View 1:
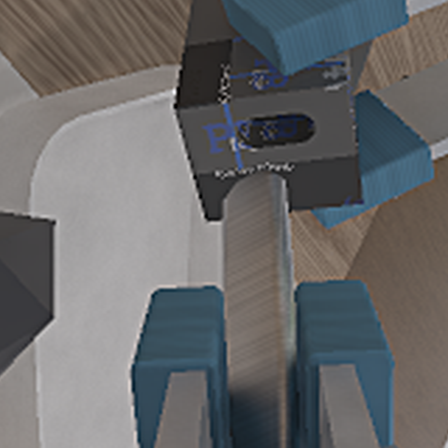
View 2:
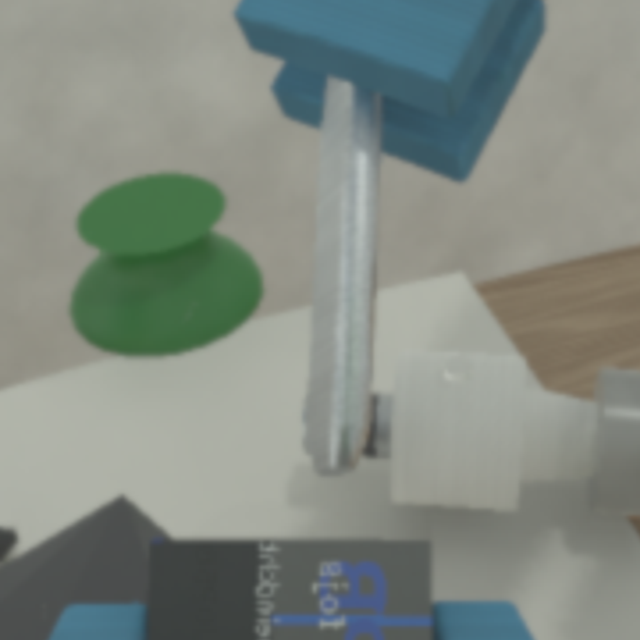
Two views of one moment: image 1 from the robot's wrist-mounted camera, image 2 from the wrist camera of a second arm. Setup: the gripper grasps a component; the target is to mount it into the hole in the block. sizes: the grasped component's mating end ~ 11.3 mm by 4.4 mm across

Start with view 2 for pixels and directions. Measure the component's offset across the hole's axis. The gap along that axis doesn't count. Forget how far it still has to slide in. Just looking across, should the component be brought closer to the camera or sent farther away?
closer
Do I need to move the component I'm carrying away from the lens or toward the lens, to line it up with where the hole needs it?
I need to move it toward the lens.
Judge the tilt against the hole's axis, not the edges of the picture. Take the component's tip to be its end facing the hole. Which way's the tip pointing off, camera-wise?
Away from the camera.
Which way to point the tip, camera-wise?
Toward the camera.
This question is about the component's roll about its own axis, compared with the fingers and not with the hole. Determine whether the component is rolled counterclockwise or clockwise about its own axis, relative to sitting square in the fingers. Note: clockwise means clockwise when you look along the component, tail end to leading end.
Counterclockwise
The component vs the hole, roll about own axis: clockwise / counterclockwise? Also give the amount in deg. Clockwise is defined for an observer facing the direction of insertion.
23 degrees counterclockwise
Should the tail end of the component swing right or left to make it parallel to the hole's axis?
Left
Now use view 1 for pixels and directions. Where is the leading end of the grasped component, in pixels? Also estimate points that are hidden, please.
(253, 180)
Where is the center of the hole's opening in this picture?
(276, 130)
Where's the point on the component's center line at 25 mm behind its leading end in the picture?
(258, 282)
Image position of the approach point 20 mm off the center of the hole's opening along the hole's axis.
(275, 205)
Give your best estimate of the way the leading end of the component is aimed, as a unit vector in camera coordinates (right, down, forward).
[-0.02, -0.75, 0.66]
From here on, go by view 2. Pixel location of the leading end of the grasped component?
(335, 471)
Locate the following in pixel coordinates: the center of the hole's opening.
(354, 560)
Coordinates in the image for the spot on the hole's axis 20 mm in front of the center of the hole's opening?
(356, 372)
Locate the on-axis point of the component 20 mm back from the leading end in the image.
(343, 293)
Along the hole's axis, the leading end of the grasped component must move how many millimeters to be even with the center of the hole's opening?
10 mm
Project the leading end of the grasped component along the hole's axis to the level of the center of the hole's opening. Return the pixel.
(333, 566)
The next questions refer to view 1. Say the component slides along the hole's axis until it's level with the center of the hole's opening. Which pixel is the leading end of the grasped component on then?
(254, 144)
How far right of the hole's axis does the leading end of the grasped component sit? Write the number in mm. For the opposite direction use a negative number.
-4
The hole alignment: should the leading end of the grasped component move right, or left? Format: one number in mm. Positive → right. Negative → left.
4
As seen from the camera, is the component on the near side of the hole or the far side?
far
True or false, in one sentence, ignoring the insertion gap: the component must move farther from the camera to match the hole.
False, it must not move farther from the camera.
